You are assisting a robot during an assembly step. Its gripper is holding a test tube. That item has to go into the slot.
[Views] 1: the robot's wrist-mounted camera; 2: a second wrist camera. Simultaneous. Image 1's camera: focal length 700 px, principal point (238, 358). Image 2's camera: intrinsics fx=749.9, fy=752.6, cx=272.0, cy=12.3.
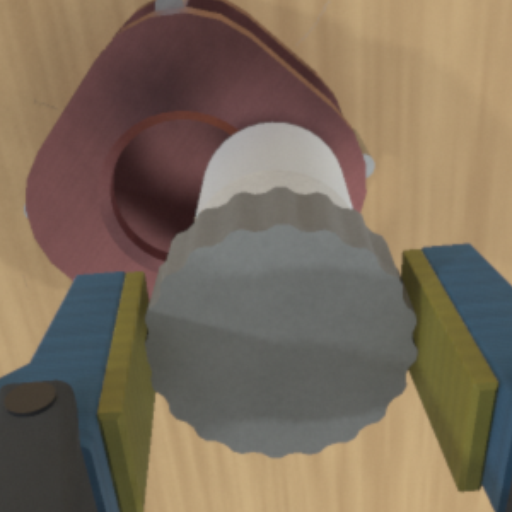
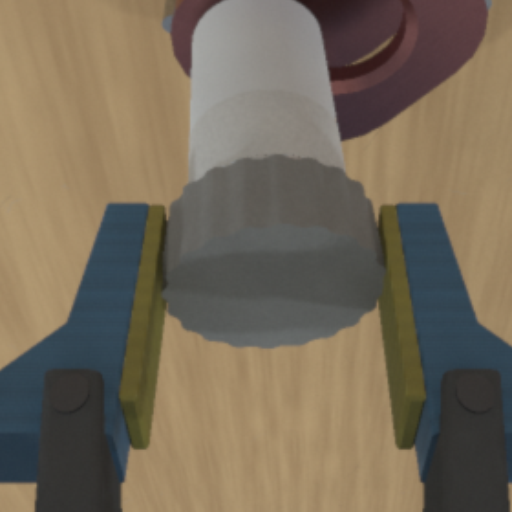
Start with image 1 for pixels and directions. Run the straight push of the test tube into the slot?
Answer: No. Tilt the test tube's tail end 2° right, pivoting on its leading end. Move the test tube 16.3 mm left and 1.7 mm away from the camera. Then slide it straight in.
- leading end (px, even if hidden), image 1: (273, 192)
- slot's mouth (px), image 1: (185, 200)
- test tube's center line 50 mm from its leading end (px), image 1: (278, 328)
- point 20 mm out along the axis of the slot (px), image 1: (180, 245)
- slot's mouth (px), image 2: (337, 35)
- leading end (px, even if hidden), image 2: (257, 41)
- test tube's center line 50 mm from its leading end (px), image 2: (272, 256)
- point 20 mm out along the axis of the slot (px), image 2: (347, 105)
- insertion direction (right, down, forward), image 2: [-0.02, -0.61, 0.79]
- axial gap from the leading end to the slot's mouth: 0.7 mm
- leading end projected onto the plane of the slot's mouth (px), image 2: (257, 38)
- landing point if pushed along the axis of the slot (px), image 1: (272, 191)
